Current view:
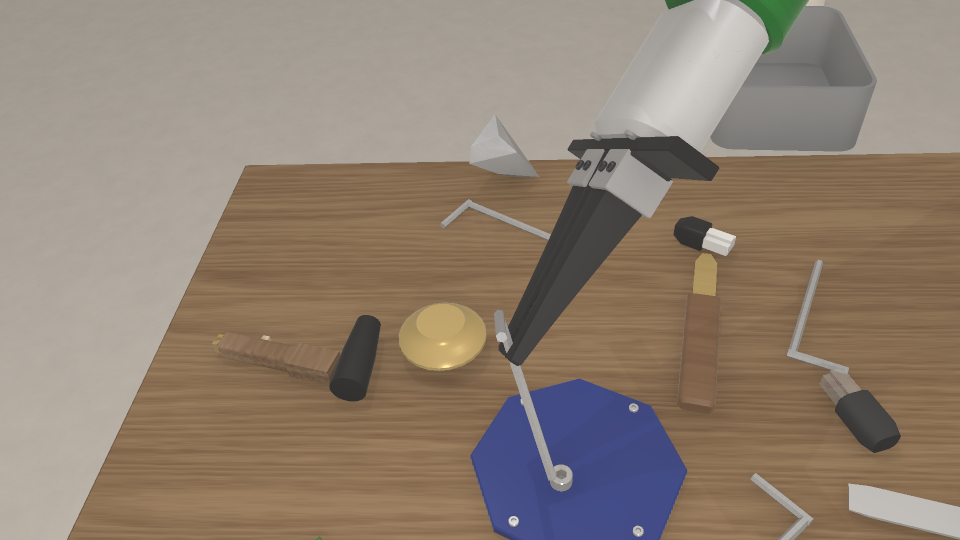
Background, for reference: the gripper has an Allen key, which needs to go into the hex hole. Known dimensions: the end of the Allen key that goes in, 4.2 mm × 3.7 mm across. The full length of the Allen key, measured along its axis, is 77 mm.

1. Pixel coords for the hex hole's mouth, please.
(561, 473)
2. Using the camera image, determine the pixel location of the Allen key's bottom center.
(552, 478)
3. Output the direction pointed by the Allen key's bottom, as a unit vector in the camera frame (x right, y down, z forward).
[0.30, 0.92, 0.24]
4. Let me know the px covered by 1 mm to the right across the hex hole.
2.3
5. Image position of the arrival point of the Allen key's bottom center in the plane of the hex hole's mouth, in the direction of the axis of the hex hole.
(552, 483)
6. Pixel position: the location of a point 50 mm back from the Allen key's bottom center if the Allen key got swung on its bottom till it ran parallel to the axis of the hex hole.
(553, 406)
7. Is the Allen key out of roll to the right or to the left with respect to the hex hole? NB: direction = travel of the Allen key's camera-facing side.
right
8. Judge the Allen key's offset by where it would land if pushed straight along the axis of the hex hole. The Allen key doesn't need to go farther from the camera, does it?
Yes, it does.
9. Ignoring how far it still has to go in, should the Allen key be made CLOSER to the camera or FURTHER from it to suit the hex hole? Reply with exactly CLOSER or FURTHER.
FURTHER
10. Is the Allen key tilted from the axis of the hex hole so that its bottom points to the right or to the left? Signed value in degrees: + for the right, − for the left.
18
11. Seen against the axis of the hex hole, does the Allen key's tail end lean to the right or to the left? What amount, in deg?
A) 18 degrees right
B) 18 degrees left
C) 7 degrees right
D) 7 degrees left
B
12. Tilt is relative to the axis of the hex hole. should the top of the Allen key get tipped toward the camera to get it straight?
yes
